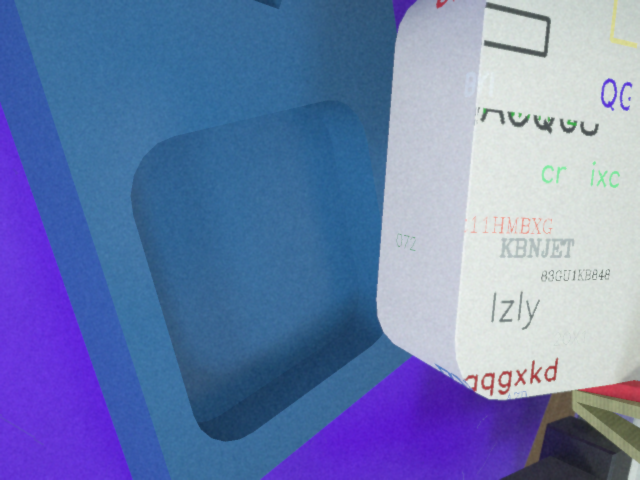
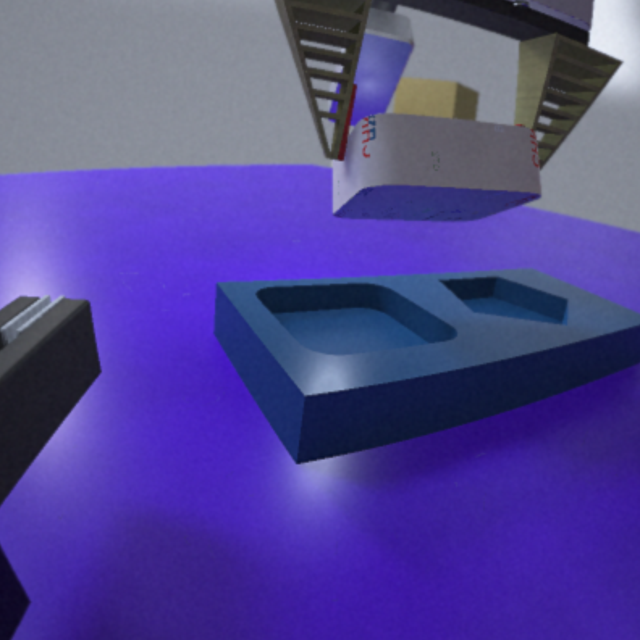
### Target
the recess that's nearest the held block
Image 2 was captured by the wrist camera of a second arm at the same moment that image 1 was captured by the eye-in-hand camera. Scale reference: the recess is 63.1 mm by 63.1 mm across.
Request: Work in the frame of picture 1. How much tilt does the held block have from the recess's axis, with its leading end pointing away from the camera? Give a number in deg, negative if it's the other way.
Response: +21
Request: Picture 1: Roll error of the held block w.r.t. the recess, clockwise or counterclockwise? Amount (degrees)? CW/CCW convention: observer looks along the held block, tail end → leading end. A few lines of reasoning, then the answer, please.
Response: Across its leading end, its midline runs from x=510, y=343 to x=544, y=15
Matched to the recess, that would run from x=547, y=332 to x=503, y=14
So it's rolled about 18° clockwise
Final answer: Clockwise, 18°
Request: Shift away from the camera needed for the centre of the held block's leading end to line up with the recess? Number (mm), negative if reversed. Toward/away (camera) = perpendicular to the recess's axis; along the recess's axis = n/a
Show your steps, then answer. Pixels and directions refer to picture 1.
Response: Picture 1: leading end at x=526, y=184, recess at x=291, y=259
Picture 2: leading end at x=430, y=207, recess at x=353, y=312
Let g be the gap along the axis, d the offset away from picture 1's camera, and s the offset downward in picture 1
s ≈ -17.7 mm
In picture 1 it looks 39.9 mm out along the axis: 0.66 g + 0.74 d + 0.09 s = 39.9
In picture 2 it looks 37.9 mm out along the axis: 0.93 g - 0.35 d - 0.07 s = 37.9
Solving: g = 45.3 mm, d = 15.7 mm
Final answer: -15.7
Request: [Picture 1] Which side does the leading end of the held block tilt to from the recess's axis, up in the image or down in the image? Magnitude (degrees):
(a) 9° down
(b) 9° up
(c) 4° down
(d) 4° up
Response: d
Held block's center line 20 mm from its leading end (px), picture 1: x=629, y=189
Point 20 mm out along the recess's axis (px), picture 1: x=359, y=269
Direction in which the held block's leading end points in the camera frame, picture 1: [-0.40, -0.12, 0.91]
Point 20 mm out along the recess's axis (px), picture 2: x=361, y=261
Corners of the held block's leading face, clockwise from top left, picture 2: x=328, y=218, x=367, y=183, x=553, y=194, x=470, y=222
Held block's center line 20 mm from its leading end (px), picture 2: x=428, y=149
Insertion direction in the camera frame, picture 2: [-0.11, 0.97, 0.23]
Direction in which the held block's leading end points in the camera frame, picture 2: [0.00, 0.99, -0.12]
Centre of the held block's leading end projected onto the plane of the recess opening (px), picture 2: x=409, y=331
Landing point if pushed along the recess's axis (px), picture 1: x=344, y=185
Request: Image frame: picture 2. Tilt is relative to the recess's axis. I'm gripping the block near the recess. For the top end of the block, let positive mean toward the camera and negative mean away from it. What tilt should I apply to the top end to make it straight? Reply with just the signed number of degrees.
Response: 19
